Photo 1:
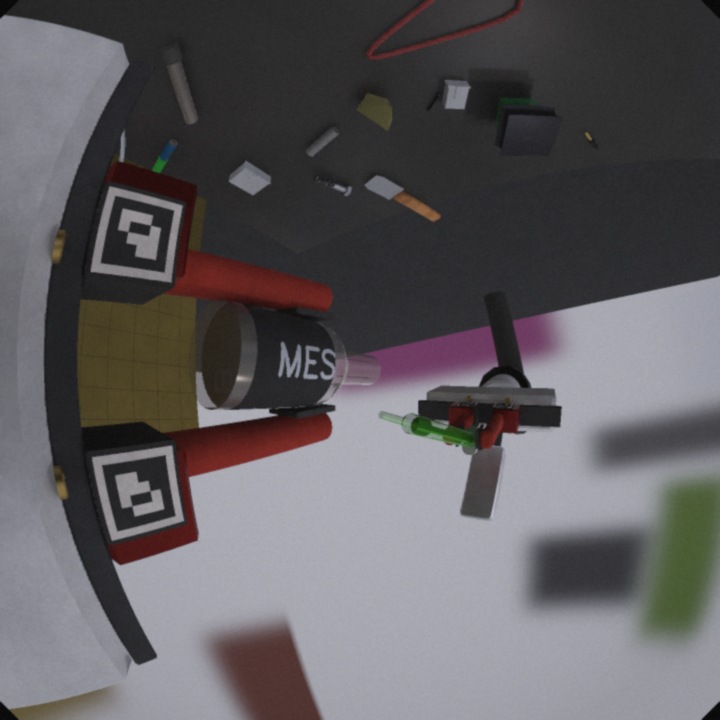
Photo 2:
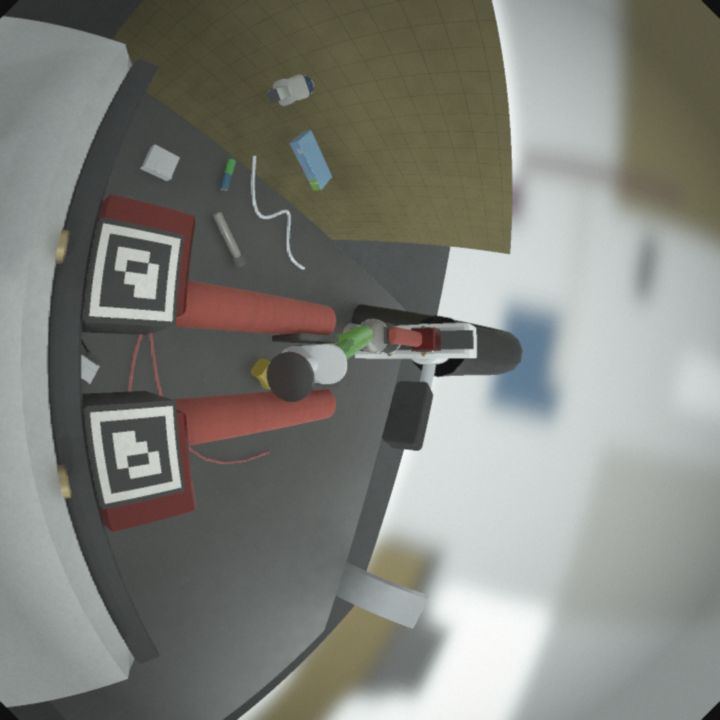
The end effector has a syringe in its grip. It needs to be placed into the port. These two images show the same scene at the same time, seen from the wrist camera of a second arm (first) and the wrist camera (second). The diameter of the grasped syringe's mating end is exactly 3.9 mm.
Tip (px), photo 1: [381, 414]
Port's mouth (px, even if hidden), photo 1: [368, 370]
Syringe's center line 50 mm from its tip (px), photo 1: [438, 431]
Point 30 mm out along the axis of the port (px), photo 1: [402, 373]
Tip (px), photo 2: [370, 331]
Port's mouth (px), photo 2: [350, 332]
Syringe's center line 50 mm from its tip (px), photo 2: [350, 342]
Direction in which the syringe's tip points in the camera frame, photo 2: [0.20, -0.19, 0.96]
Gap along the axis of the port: 10 mm
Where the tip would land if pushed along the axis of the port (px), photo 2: [376, 332]
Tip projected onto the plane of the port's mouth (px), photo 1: [368, 416]

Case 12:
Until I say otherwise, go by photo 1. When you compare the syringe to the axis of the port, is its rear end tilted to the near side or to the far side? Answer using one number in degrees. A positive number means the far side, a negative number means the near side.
-10

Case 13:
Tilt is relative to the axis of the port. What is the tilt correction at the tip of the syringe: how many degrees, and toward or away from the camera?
10° toward the camera

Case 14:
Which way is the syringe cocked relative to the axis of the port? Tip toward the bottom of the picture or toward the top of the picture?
Up
